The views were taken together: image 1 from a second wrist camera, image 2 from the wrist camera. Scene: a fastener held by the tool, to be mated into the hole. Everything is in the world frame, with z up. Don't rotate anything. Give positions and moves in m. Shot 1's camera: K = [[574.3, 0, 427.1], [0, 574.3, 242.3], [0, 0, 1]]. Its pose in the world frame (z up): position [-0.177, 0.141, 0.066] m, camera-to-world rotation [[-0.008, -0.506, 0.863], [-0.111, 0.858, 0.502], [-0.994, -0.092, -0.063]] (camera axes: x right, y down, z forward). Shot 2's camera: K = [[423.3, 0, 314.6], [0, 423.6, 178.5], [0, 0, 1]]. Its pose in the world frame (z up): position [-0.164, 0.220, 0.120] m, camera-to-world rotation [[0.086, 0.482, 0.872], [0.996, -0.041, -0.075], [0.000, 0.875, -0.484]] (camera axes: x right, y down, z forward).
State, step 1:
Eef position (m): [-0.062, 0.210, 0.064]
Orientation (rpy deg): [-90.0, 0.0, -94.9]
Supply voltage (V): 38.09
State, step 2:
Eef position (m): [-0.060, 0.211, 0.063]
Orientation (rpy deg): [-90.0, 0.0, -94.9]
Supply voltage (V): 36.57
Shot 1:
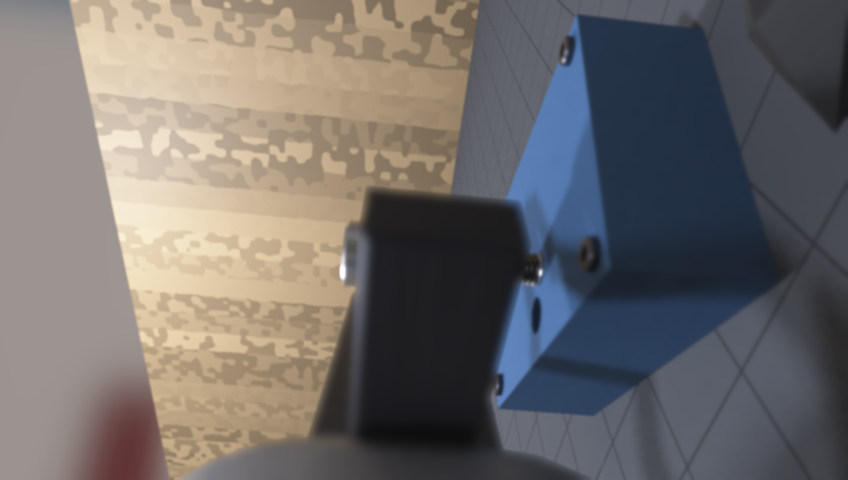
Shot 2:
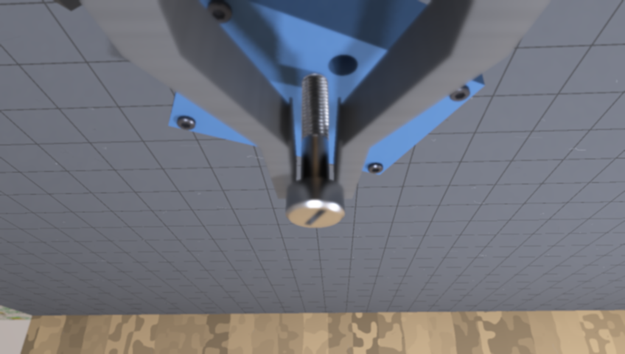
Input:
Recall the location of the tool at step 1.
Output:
[-0.062, 0.210, 0.064]
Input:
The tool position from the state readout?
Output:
[-0.060, 0.211, 0.063]
